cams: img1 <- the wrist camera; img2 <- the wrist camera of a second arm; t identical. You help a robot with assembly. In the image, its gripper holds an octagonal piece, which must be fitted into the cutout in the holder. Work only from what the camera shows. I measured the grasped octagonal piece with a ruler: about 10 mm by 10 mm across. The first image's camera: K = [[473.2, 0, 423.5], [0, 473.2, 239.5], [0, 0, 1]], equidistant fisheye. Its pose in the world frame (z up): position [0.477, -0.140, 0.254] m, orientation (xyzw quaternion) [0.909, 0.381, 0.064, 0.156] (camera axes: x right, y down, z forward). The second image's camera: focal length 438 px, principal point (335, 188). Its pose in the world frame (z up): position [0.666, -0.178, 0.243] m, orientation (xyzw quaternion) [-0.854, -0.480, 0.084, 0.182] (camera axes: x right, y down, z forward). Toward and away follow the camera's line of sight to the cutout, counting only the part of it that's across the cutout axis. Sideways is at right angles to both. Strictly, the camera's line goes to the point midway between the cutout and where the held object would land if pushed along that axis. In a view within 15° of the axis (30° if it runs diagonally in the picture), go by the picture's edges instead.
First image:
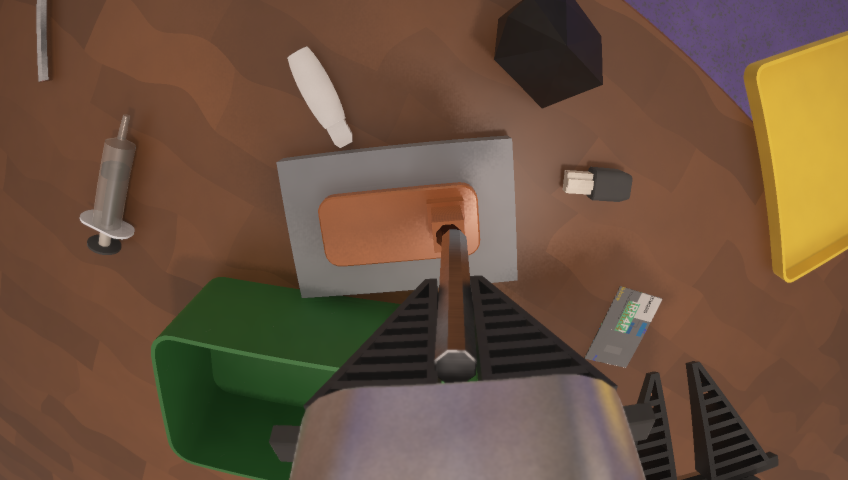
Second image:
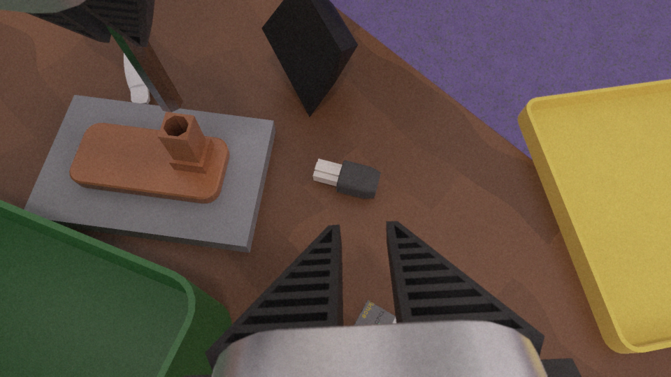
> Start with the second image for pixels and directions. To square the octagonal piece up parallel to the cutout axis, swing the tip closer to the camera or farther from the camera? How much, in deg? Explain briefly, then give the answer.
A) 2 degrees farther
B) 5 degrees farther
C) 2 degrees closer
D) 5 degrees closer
If it were straight, the octagonal piece would be seen about 38° from end-on
It's seen about 40° from end-on
Its rear end leans 40 - 38 = 2° farther from the camera, so its tip points closer to the camera
=> A
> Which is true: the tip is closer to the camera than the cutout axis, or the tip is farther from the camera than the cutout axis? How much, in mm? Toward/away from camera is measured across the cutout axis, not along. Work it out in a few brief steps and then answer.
The second image: tip at (171, 103), cutout at (176, 125)
The first image: tip at (454, 240), cutout at (449, 236)
Let g be the gap along the axis, d the offset away from the second image's camera, and s the offset to the right in the second image
s ≈ 3.3 mm
In the second image it looks 9.9 mm out along the axis: 0.58 g + 0.81 d - 0.01 s = 9.9
In the first image it looks 2.0 mm out along the axis: 0.33 g - 0.76 d - 0.55 s = 2.0
Solving: g = 15.0 mm, d = 1.5 mm
=> 1.5 mm farther
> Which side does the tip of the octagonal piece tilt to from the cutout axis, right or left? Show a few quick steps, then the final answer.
Tip at (171, 103)
30 mm back along its center line: (144, 59)
If it were straight, that would be at (148, 60)
The difference has a component of 2.9 px left
At about 2.59 px/mm, that's 2.9 / 2.59 = 1.1 mm
Its rear end leans asin(1.1 / 30) = 2° that way, so its tip points right
=> Right
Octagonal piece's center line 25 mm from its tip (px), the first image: (454, 263)
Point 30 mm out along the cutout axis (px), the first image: (452, 262)
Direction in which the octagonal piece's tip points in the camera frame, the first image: [0.05, -0.33, 0.94]
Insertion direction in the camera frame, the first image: [0.00, -0.33, 0.94]
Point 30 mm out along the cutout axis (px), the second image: (154, 89)
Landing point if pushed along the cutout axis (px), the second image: (181, 120)
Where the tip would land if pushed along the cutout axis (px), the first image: (452, 229)
